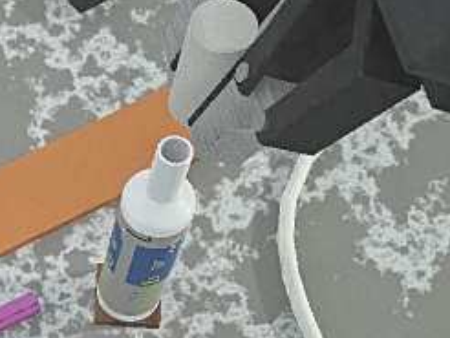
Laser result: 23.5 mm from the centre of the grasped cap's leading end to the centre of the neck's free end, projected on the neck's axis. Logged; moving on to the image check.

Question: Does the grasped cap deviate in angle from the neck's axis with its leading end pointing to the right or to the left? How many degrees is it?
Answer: 1° right
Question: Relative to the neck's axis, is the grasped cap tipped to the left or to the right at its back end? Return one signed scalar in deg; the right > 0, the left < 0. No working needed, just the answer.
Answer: -1
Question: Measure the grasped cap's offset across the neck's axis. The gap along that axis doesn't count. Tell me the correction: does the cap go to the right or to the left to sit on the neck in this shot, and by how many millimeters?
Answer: To the left, 2.2 millimeters
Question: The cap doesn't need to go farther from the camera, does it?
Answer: Yes, it does.
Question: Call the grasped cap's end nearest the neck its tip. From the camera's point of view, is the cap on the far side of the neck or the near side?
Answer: The near side
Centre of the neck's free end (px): x=175, y=150
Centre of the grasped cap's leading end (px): x=198, y=104
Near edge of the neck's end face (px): x=170, y=165
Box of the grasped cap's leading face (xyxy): [168, 79, 229, 130]
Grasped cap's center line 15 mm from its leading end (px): x=211, y=62
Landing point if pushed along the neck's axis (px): x=179, y=162
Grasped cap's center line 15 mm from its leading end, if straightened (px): x=213, y=62
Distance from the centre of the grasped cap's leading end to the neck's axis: 4.5 mm
